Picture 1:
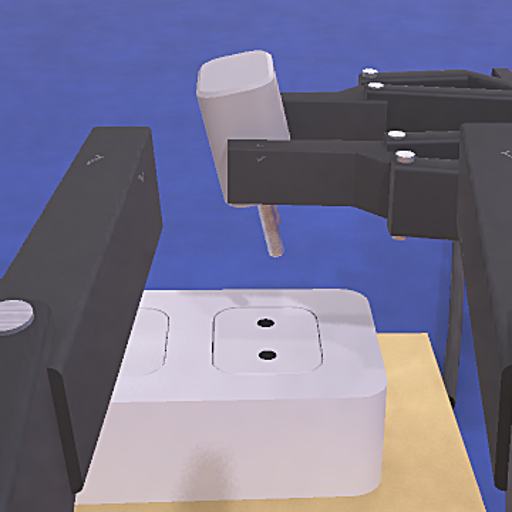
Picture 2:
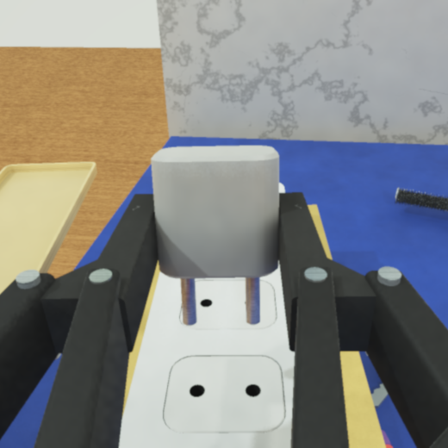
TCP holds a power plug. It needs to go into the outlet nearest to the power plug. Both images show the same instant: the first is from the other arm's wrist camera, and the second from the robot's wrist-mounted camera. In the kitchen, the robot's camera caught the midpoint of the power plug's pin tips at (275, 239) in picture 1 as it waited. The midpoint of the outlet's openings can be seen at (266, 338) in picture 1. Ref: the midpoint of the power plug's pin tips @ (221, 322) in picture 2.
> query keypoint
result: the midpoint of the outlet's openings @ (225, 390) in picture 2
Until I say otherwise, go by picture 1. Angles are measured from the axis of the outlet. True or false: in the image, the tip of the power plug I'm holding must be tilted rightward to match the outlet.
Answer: False
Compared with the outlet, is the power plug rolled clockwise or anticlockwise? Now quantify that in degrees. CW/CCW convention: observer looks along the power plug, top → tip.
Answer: 0 degrees
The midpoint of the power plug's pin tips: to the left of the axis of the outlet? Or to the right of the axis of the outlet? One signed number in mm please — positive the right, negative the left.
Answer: 2
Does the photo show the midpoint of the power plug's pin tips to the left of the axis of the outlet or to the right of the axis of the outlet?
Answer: right
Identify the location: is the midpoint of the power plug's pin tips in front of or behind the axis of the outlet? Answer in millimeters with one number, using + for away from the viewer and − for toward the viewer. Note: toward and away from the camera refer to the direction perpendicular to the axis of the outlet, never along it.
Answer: 0
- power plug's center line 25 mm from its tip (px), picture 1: (256, 160)
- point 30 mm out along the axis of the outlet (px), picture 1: (268, 247)
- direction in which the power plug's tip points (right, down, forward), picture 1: [0.19, 0.90, 0.39]
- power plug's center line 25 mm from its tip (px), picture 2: (218, 244)
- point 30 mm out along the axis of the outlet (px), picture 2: (222, 324)
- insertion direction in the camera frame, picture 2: [0.01, 0.87, 0.50]
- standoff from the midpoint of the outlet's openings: 33 mm
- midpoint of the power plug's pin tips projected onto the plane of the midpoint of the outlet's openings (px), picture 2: (224, 395)
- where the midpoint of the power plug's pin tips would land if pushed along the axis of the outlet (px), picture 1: (273, 338)
